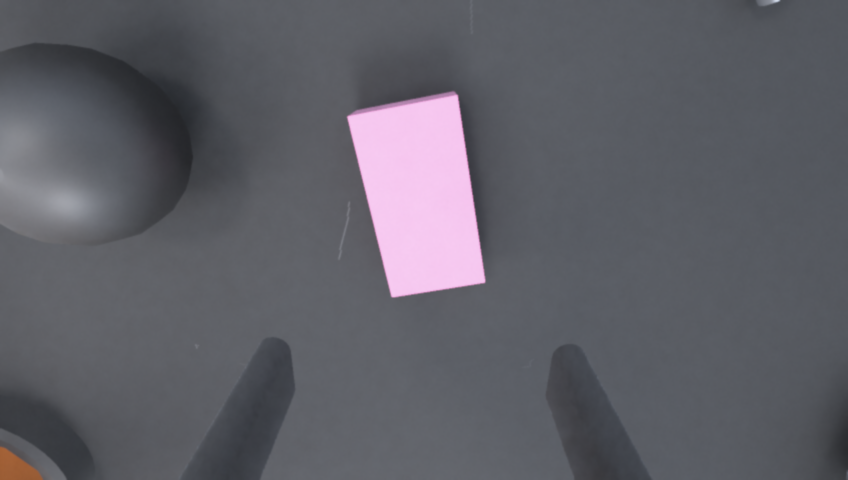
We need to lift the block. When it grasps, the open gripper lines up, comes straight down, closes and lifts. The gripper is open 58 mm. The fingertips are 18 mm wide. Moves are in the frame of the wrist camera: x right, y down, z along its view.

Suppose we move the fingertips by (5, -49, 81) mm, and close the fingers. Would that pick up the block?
Yes.
